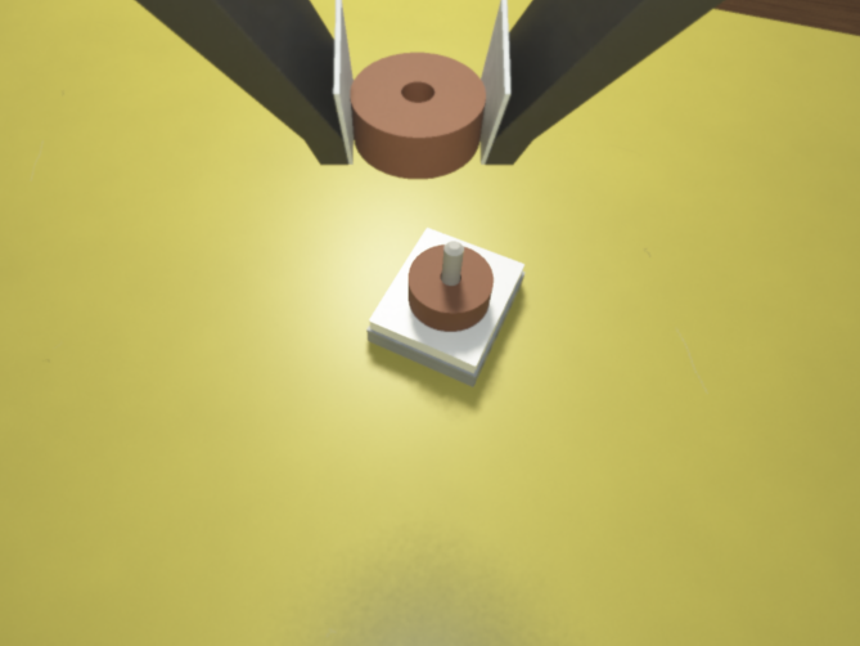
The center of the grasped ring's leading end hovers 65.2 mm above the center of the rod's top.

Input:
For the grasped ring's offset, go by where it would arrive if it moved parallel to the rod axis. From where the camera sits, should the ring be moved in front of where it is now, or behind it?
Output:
behind
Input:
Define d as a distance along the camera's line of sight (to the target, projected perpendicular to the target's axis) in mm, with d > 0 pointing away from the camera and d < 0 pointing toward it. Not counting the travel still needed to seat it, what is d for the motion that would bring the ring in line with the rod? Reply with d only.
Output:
16.6
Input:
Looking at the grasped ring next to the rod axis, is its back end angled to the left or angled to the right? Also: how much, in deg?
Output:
0 degrees
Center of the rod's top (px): [454, 245]
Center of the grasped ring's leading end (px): [416, 135]
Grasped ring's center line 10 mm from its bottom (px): [417, 105]
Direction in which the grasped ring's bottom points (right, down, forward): [0.00, 0.59, 0.81]
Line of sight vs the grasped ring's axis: 49 degrees
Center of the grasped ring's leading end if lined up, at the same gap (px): [470, 100]
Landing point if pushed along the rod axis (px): [412, 278]
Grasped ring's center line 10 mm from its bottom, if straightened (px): [417, 105]
